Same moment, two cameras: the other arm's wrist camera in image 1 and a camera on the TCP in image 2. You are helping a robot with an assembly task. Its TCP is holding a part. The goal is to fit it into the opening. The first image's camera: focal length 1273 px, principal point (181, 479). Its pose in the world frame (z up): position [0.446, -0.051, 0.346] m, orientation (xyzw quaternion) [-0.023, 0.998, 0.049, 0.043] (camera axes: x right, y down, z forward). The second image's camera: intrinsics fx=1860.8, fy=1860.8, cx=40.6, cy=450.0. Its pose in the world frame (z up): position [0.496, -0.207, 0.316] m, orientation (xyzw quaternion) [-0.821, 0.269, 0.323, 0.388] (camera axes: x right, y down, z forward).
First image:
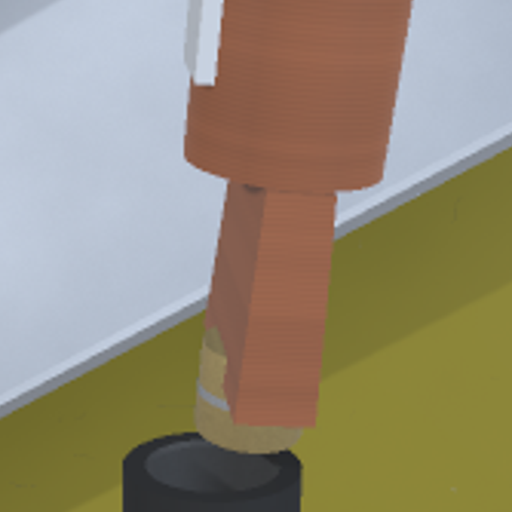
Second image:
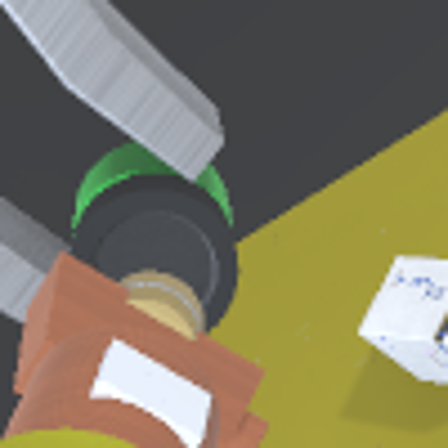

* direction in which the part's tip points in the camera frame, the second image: [0.16, -0.40, 0.90]
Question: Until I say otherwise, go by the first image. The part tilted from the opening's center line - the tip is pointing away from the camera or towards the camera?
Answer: away
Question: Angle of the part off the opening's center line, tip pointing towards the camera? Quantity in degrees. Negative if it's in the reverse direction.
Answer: -4
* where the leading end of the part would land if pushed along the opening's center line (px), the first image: (246, 455)
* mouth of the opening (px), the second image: (153, 272)
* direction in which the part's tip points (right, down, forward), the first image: [-0.09, 0.88, 0.47]
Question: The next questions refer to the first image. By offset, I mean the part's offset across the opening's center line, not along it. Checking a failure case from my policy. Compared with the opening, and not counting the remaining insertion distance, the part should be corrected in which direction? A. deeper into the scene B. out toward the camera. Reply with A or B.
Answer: B
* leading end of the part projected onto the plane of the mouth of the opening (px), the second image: (152, 311)
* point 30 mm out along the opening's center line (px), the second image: (155, 370)
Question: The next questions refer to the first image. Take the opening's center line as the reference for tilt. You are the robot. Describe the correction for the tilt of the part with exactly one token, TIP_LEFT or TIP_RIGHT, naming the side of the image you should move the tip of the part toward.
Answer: TIP_RIGHT
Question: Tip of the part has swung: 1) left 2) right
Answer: 1
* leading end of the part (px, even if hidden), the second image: (152, 319)
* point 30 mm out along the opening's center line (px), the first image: (219, 158)
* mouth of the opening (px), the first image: (212, 464)
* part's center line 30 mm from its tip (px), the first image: (287, 128)
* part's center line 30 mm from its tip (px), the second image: (116, 431)
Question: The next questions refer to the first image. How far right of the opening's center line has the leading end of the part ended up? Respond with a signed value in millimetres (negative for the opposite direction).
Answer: +3.4
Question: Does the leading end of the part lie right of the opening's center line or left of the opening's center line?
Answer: right
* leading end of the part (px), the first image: (247, 429)
